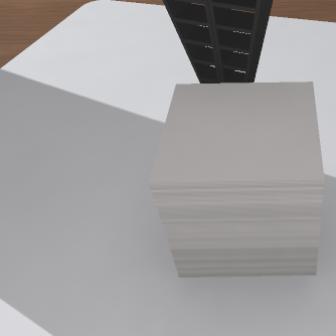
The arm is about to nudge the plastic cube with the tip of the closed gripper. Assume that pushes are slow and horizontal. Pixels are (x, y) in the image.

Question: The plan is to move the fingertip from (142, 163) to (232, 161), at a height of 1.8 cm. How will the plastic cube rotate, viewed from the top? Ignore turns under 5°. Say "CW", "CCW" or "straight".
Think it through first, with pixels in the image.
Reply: In the image, it goes mostly right.
The center of mass is at (246, 179). Projected to the push's height, it's at (247, 195).
The push's line passes above the center of mass.
Pushing right, above the center of mass, turns it clockwise.
Answer: CW
